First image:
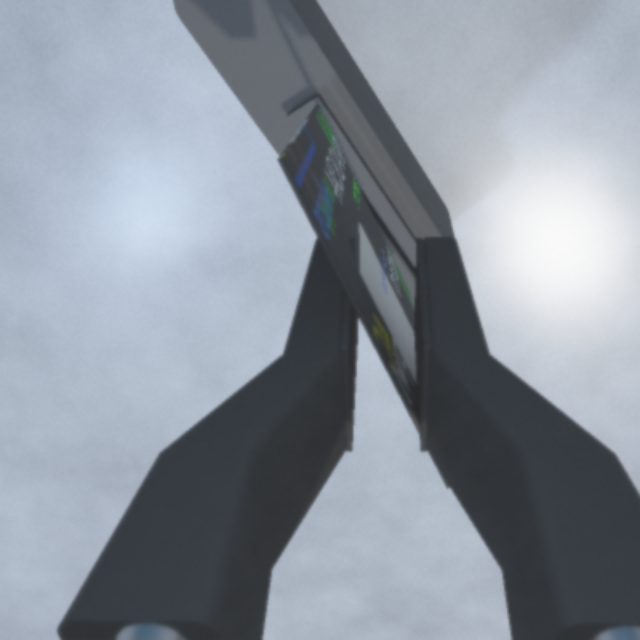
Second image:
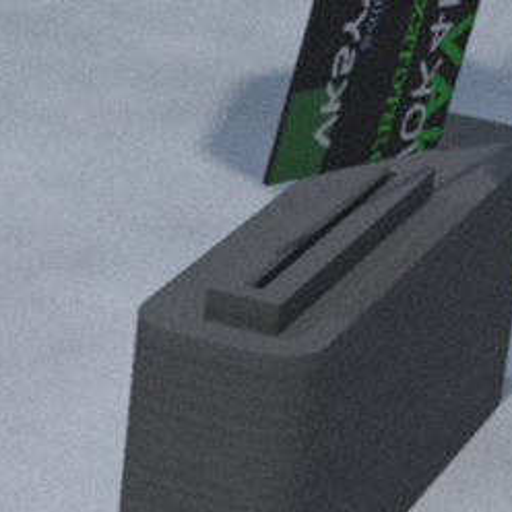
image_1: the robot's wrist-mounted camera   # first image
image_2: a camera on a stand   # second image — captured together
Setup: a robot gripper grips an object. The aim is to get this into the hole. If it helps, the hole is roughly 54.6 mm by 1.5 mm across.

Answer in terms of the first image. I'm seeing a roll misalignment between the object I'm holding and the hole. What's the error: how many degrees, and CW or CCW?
7° CW
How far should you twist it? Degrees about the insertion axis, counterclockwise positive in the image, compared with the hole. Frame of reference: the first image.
+7
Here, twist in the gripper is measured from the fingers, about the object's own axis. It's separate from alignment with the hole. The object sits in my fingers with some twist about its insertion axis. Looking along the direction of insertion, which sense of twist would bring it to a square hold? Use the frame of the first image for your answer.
Clockwise
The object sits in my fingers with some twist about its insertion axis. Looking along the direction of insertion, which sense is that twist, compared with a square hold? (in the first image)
Counterclockwise
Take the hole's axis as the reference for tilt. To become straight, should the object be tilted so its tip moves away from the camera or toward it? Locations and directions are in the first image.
It should be tilted so its tip moves toward the camera.
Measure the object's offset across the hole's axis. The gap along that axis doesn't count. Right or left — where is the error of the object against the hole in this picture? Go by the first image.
Left
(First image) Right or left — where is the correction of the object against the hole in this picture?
Right
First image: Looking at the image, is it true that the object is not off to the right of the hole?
Yes
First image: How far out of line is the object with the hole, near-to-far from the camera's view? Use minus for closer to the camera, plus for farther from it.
-4.1 mm
